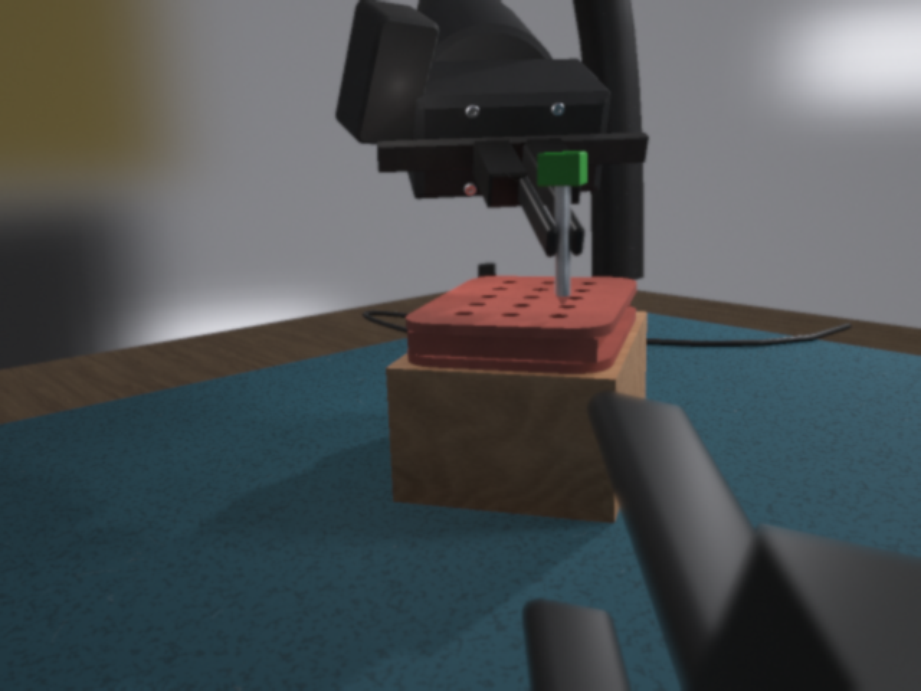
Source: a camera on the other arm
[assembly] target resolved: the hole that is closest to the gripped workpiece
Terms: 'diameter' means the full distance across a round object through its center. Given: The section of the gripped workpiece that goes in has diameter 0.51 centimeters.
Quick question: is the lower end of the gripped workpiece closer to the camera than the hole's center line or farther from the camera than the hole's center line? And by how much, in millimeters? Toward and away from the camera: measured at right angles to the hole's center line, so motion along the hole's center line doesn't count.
Unclear from this view: somewhere between 6.0 mm closer and 5.0 mm farther. I'd look again from closer, or from another side.
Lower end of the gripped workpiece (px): [562, 304]
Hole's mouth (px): [558, 316]
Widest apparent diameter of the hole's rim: 20 px
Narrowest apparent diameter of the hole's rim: 4 px
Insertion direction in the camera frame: [0.03, 0.97, 0.23]
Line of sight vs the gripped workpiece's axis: 79°
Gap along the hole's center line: 4.5 mm
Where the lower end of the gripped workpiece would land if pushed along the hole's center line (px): [562, 317]
